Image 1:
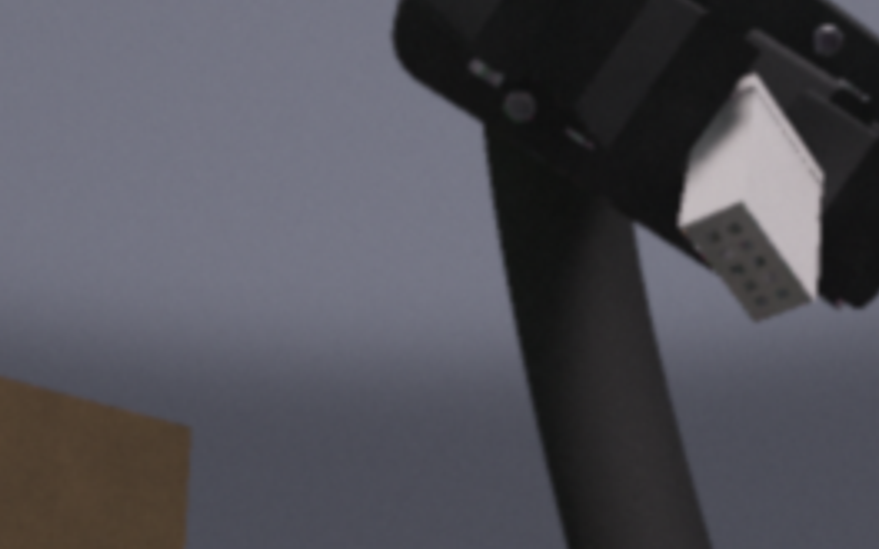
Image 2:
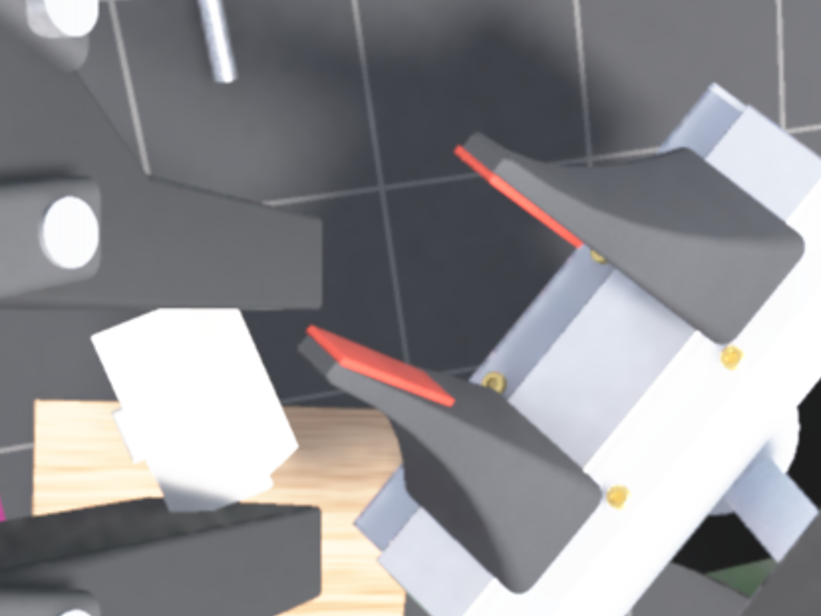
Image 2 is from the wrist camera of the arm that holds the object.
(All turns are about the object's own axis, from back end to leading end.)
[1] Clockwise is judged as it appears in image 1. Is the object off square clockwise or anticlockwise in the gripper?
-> clockwise
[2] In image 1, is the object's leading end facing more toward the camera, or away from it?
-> toward
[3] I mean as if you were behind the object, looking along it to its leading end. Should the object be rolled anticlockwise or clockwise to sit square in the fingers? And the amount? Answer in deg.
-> clockwise, 22 deg
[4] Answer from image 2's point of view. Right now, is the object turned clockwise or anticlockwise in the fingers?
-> anticlockwise
